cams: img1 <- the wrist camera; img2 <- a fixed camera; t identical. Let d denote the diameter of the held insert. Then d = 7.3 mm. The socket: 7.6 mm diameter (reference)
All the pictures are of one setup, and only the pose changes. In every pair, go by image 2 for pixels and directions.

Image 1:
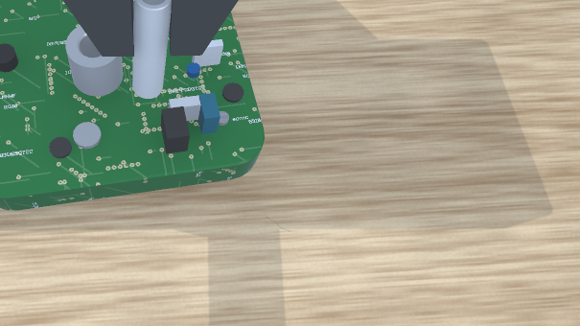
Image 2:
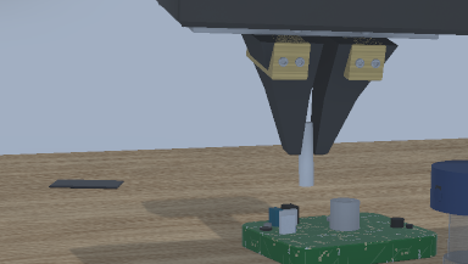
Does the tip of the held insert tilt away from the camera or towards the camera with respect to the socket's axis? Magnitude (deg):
0.6 degrees away
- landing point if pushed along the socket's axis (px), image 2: (306, 196)

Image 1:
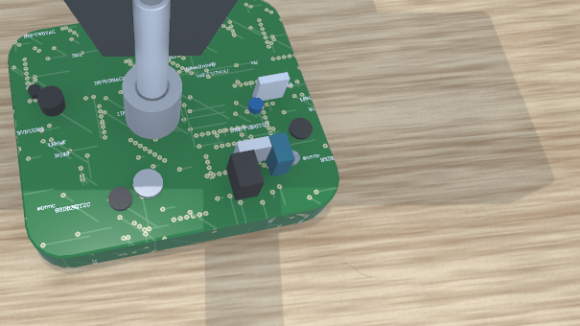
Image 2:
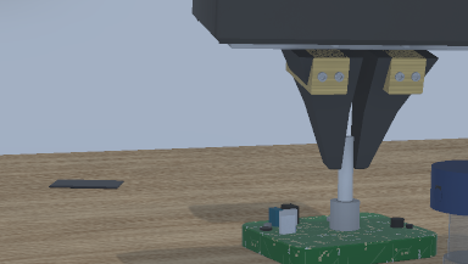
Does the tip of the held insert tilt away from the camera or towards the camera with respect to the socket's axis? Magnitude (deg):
0.2 degrees towards
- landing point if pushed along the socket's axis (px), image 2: (345, 200)

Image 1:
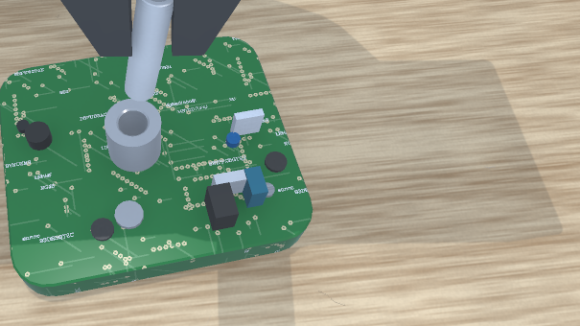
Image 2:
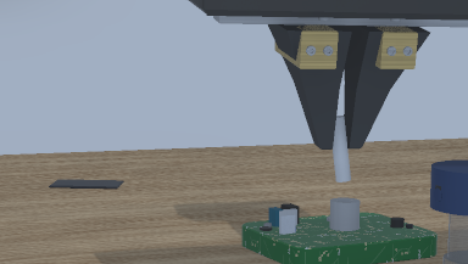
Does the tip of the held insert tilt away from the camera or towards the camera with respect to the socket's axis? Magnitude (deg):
2.5 degrees away
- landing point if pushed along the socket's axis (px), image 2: (343, 201)
